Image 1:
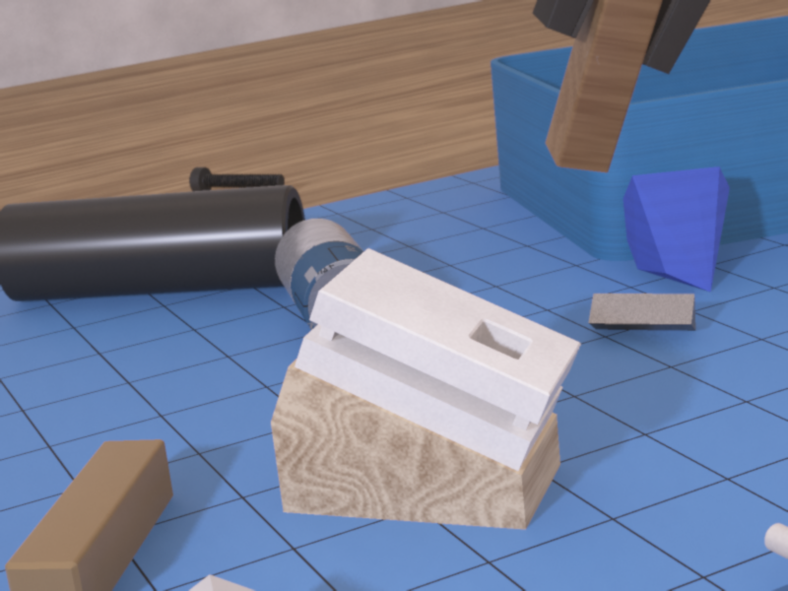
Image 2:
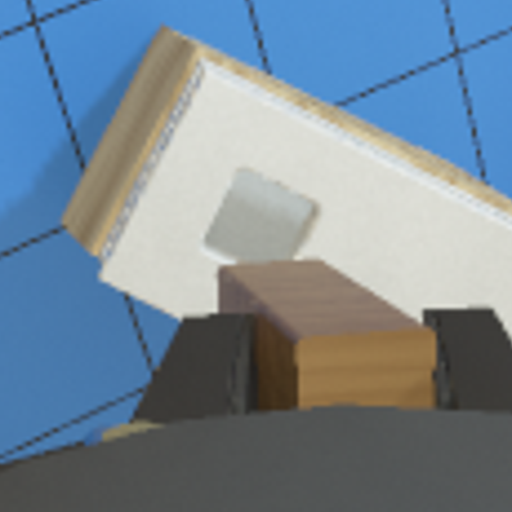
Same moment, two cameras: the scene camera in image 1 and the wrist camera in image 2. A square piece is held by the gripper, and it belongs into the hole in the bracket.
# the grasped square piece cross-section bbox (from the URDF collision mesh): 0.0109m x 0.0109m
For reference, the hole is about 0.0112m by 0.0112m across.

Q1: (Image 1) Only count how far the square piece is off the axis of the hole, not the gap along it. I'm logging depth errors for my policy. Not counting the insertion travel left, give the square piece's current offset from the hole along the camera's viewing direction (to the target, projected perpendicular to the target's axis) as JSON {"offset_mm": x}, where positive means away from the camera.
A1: {"offset_mm": 2}

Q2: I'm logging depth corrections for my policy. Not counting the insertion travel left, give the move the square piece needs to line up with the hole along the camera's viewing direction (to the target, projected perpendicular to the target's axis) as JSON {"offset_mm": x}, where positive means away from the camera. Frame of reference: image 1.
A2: {"offset_mm": -2}

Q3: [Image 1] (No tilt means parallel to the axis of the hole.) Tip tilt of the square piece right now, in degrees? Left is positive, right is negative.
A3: -4°

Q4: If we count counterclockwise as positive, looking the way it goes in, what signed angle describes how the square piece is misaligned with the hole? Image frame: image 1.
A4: 29°

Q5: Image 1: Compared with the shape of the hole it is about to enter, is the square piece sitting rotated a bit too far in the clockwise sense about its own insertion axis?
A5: No

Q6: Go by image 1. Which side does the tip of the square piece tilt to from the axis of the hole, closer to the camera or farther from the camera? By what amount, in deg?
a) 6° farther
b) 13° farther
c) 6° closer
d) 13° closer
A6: a

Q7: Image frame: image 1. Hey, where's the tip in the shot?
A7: [576, 157]

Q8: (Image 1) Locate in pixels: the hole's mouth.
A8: [500, 338]

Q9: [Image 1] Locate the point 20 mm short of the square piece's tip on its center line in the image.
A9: [604, 64]

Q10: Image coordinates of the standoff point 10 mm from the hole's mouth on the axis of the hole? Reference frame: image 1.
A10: [516, 298]

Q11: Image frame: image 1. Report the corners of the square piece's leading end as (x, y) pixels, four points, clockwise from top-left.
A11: [544, 141], [595, 148], [609, 173], [557, 166]

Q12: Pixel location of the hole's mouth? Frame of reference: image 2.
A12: [260, 227]

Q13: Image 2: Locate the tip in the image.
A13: [273, 315]

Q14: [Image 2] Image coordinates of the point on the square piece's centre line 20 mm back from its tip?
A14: [313, 351]

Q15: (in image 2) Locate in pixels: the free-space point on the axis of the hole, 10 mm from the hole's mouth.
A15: [265, 242]

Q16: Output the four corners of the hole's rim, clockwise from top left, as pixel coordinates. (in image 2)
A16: [240, 167], [321, 208], [279, 287], [198, 247]

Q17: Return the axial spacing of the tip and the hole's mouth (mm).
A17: 43

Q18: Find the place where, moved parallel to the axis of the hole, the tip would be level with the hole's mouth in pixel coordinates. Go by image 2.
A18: [248, 237]

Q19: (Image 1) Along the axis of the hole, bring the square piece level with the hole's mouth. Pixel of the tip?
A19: [506, 337]

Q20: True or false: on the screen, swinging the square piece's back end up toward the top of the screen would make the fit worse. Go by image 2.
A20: True

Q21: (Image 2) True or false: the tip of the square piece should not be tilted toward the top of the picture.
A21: False
